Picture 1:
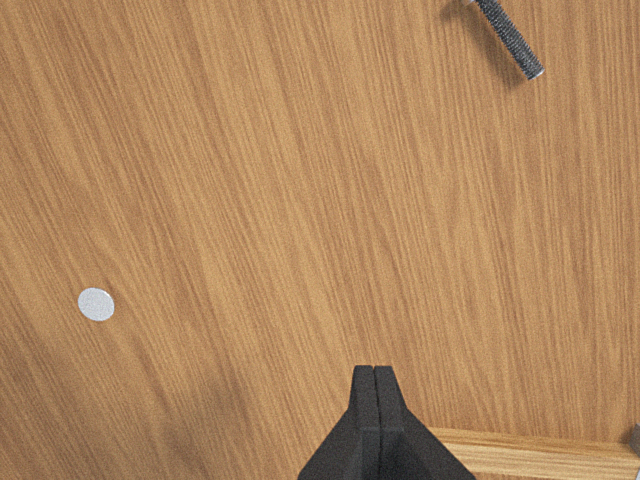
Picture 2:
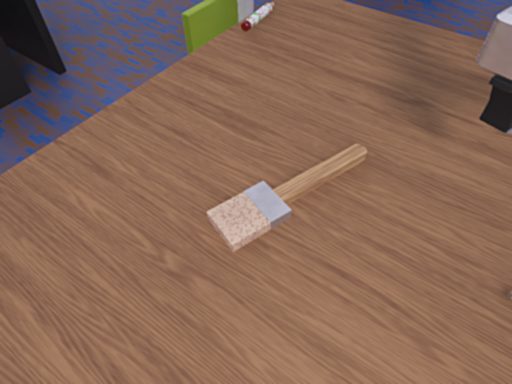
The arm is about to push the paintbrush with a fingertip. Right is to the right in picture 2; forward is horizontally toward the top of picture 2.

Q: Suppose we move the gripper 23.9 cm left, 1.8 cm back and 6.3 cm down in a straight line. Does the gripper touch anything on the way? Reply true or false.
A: false
